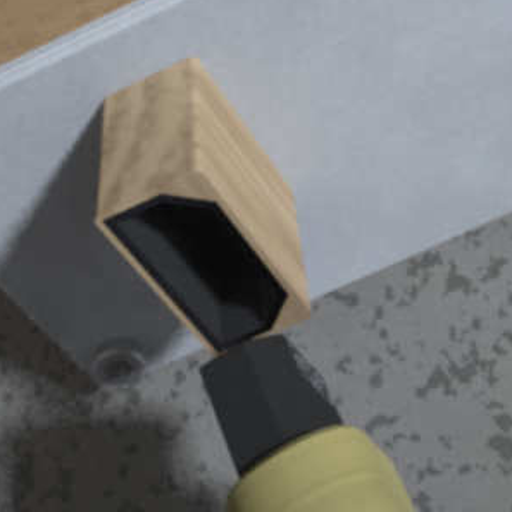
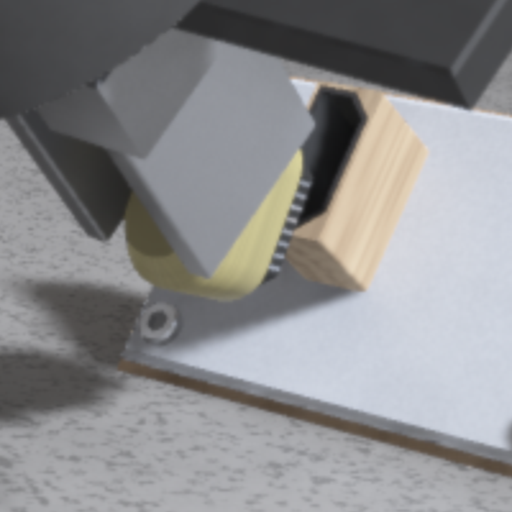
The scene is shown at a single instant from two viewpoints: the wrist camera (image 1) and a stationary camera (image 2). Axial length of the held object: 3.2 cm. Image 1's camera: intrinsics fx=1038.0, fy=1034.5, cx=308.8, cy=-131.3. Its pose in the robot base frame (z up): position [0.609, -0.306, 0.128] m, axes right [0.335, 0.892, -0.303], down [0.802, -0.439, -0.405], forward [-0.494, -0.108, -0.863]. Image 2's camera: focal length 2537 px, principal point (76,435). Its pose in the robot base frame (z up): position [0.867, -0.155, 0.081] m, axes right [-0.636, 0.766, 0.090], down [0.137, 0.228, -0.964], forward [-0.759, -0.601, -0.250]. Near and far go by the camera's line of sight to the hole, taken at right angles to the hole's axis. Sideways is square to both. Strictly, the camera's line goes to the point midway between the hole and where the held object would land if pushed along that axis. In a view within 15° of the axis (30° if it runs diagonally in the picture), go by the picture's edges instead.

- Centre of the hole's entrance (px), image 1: (208,270)
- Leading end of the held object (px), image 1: (268,375)
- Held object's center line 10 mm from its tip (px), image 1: (313,484)
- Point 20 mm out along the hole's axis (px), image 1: (219,489)
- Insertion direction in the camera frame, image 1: [-0.13, -0.47, 0.87]
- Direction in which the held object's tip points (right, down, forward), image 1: [-0.42, -0.60, 0.68]
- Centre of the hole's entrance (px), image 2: (318,159)
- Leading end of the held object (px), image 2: (271,218)
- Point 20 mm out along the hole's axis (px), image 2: (251,83)
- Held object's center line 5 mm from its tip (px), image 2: (256,214)
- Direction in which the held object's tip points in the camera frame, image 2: [0.45, 0.04, 0.89]
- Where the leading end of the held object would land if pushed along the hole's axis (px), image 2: (285,233)
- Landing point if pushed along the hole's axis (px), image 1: (264,337)

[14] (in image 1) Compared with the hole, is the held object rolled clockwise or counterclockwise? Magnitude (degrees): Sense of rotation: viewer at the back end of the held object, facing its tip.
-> 5.2 degrees clockwise

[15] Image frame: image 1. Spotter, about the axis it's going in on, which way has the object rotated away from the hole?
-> Clockwise

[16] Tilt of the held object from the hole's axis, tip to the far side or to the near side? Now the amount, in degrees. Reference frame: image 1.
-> 13.0 degrees to the near side

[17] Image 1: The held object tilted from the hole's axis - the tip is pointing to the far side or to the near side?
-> Near side

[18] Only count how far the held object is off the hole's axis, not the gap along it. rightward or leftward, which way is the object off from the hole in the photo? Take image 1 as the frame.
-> rightward

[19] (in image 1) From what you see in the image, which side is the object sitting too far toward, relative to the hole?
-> The right

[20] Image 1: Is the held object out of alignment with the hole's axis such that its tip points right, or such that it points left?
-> Left

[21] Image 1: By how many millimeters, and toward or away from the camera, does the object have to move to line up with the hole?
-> 10.0 mm toward the camera.

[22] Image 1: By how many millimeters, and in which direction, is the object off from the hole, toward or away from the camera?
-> 10.0 mm away from the camera
